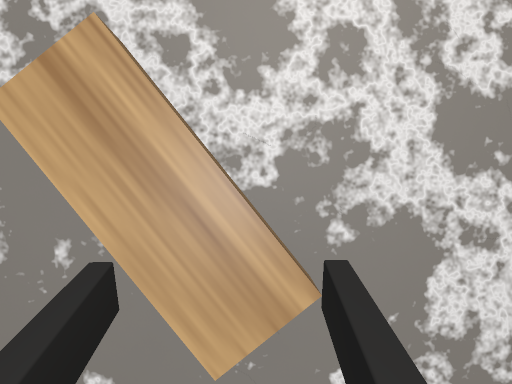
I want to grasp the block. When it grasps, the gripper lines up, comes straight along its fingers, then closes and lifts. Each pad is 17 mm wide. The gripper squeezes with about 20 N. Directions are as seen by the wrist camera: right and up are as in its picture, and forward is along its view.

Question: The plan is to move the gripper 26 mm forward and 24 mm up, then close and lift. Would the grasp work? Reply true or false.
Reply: false

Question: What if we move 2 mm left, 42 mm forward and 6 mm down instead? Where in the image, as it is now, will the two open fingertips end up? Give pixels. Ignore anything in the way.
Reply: (151, 273) and (299, 272)
